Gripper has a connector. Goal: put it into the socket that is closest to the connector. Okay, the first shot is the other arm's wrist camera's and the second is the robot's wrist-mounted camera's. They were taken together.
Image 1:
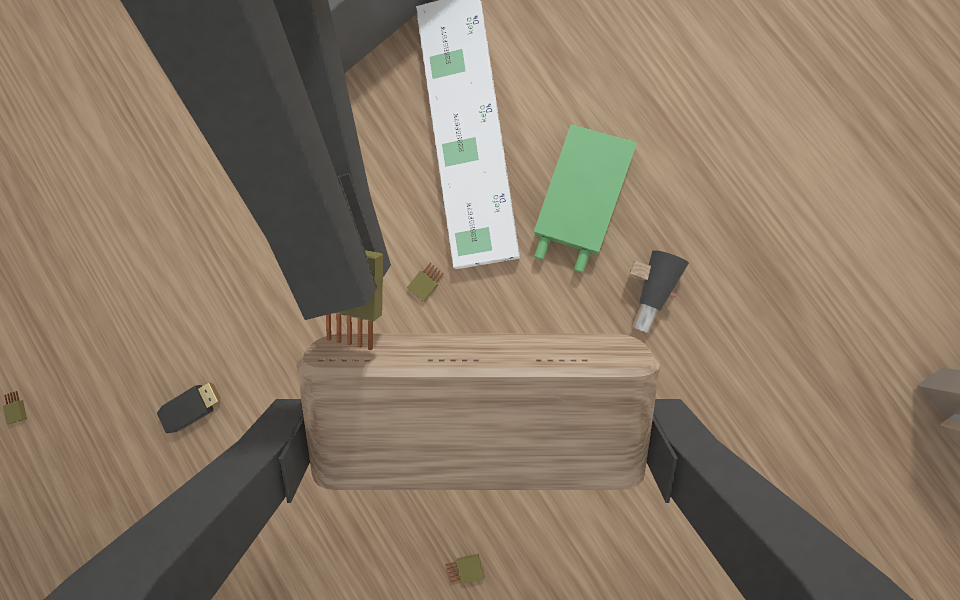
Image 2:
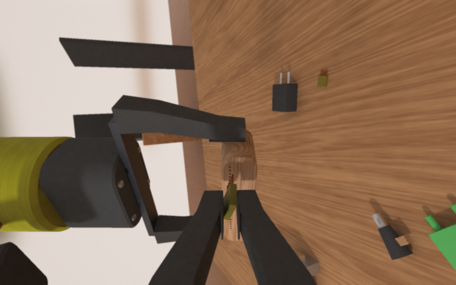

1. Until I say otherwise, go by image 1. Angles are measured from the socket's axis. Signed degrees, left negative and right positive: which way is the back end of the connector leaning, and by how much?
+4.4°

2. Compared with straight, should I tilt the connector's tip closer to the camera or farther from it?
Closer to the camera.

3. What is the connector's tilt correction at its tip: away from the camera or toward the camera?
The tip needs 2.8° toward the camera.

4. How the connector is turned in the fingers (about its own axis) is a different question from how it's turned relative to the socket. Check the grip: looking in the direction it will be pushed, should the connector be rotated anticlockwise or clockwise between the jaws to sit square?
It should be rotated anticlockwise between the jaws.

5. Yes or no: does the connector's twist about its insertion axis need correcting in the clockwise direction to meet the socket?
No

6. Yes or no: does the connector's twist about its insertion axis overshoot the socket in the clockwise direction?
Yes

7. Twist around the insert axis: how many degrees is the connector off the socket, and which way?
17.0°, clockwise

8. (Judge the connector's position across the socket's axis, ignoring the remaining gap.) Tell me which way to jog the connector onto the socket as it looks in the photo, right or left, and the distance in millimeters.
Left, 1.4 millimeters
